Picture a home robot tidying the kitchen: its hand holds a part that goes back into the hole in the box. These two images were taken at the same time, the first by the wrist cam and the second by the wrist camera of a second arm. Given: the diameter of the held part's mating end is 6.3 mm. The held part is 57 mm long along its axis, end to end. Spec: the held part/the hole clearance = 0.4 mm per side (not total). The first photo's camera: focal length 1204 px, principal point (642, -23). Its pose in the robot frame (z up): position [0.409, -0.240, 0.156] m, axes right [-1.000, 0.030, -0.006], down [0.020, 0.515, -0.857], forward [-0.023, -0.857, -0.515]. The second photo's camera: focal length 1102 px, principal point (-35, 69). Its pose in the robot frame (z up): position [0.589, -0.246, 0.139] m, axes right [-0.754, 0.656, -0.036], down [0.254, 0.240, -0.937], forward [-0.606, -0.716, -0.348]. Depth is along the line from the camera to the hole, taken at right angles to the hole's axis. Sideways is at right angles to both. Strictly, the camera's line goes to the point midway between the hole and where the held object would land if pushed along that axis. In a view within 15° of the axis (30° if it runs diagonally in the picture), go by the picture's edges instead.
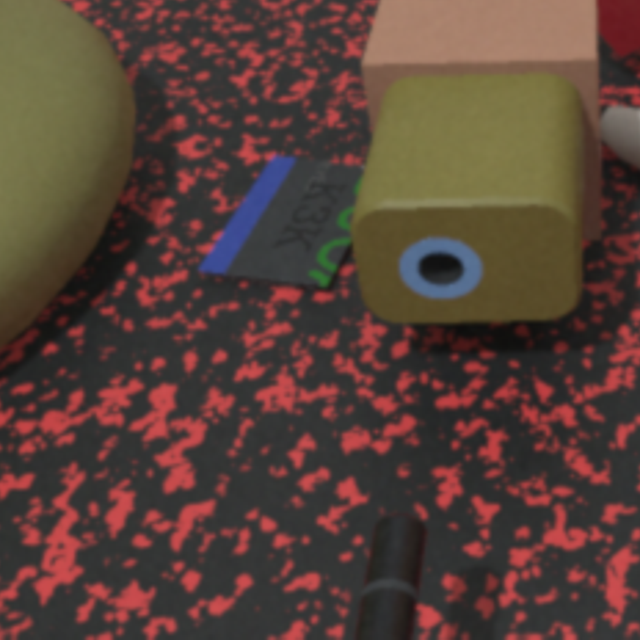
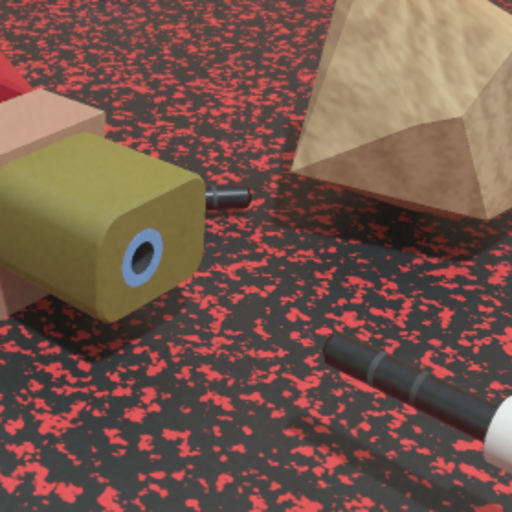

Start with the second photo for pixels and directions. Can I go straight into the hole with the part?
Yes. It's lined up and straight, so slide it straight in.
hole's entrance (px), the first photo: (440, 268)
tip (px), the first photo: (401, 524)
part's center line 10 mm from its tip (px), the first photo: (389, 604)
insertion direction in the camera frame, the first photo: [-0.03, -0.51, 0.86]
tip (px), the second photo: (329, 346)
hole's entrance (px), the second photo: (142, 257)
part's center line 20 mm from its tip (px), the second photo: (439, 399)
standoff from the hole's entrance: 42.5 mm
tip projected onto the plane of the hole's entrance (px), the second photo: (142, 258)
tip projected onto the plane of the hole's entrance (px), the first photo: (441, 269)
